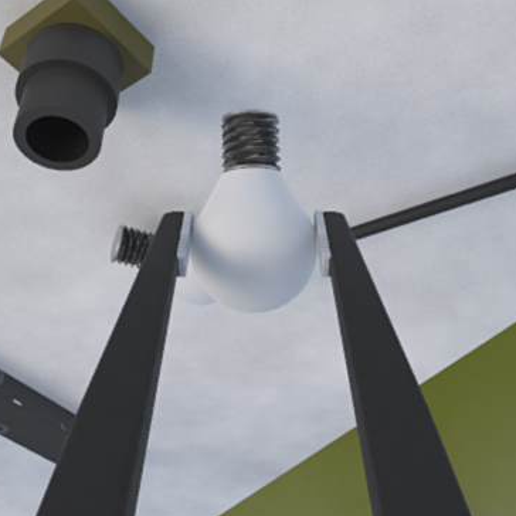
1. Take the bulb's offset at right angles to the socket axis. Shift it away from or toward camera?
Away

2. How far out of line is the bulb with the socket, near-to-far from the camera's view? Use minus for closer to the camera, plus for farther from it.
-15.9 mm

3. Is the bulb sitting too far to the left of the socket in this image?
No

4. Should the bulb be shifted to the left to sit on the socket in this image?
Yes

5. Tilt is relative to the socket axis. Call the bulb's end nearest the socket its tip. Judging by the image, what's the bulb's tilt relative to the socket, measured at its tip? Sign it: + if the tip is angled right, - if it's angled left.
-7°

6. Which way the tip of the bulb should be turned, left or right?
It should be turned to the right.

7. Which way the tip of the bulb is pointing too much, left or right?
It points too much to the left.

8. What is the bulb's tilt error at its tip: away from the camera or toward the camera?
The tip is off by 32° toward the camera.
